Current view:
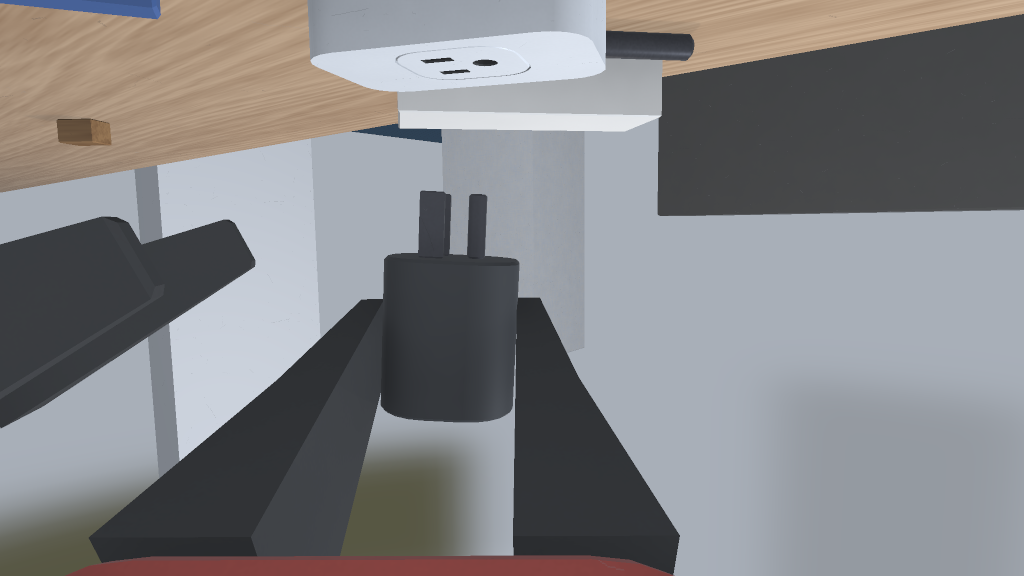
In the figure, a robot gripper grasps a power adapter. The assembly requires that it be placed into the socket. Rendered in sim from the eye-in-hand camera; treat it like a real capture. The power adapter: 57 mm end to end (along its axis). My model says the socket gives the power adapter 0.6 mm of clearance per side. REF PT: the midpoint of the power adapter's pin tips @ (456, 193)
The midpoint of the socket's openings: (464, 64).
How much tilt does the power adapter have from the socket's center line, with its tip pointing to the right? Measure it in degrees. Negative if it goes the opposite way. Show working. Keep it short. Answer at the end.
Tip at (456, 193)
50 mm back along its center line: (449, 379)
If it were straight, that would be at (460, 379)
The difference has a component of 11.0 px to the left
At about 3.7 px/mm, that's 11.0 / 3.7 = 3.0 mm
Its rear end leans asin(3.0 / 50) = 3° that way, so its tip points to the right
Final answer: 3
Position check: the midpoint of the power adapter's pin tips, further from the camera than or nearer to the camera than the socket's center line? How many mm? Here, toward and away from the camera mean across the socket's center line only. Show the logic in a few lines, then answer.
Tip at (456, 193), socket at (464, 64)
Gap along the axis ≈ 34.6 mm
Pushed straight in, it lands at (452, 56)
Its miss has a component of 7.8 px nearer to the camera
Scale that way ≈ 1.01 px/mm
Offset = 7.8 / 1.01 = 7.7 mm
Final answer: Nearer, 7.7 mm
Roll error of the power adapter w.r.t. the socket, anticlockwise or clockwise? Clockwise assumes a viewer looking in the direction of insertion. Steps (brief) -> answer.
Across its tip, its midline runs from (424, 191) to (487, 194)
Matched to the socket, that would run from (427, 192) to (485, 194)
So it's rolled about 15° clockwise
Final answer: Clockwise
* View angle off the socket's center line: 76°
